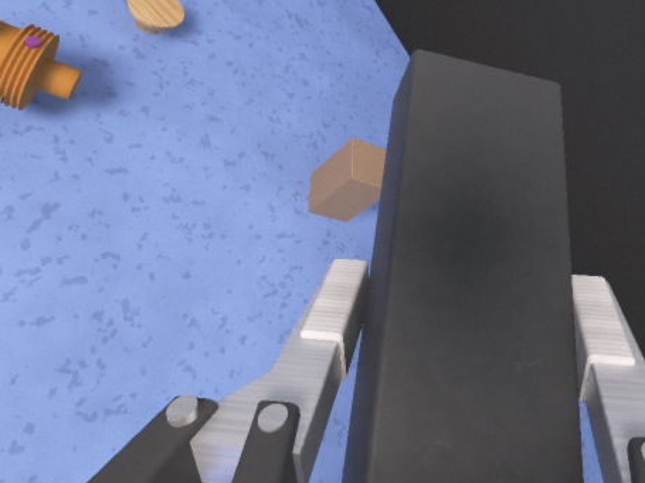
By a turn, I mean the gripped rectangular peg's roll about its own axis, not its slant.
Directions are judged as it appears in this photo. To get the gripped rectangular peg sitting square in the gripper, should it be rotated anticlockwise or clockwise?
Anticlockwise
